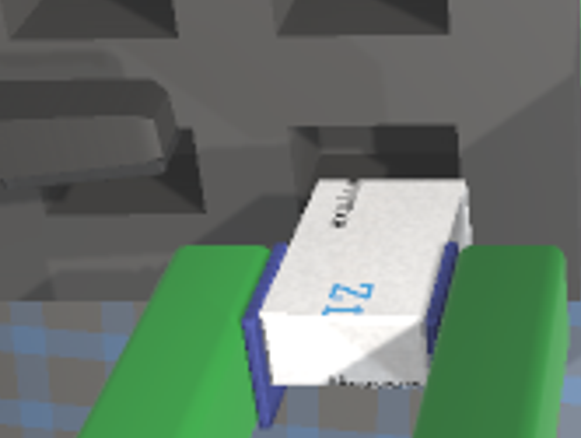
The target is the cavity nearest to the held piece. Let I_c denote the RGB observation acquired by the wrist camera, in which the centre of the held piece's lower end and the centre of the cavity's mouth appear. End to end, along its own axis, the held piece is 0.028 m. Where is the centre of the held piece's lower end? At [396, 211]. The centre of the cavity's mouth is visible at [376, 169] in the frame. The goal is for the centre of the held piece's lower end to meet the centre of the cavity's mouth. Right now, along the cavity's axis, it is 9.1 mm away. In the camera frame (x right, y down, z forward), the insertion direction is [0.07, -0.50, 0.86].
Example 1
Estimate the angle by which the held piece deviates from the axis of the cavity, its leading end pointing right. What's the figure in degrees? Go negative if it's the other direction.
2
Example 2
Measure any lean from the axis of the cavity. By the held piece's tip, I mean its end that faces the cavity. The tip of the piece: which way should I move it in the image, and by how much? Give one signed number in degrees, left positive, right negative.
2°
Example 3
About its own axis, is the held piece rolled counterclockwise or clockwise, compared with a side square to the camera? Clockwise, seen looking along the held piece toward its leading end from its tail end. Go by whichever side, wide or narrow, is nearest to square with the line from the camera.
counterclockwise
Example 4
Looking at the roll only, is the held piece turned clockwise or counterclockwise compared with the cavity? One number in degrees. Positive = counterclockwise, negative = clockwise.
1
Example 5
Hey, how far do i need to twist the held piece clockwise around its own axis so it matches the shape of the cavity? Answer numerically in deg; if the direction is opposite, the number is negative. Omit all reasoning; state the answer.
1
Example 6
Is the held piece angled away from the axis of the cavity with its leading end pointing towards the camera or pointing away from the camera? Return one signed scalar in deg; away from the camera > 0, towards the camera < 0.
-1
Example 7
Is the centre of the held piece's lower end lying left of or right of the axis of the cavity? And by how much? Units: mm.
right, 3.5 mm
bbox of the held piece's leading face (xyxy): [325, 182, 466, 239]
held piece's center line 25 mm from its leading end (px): [351, 337]
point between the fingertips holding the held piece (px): [372, 294]
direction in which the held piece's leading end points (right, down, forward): [0.11, -0.51, 0.85]
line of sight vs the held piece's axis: 31°
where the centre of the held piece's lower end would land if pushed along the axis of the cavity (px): [407, 172]
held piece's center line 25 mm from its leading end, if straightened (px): [362, 336]
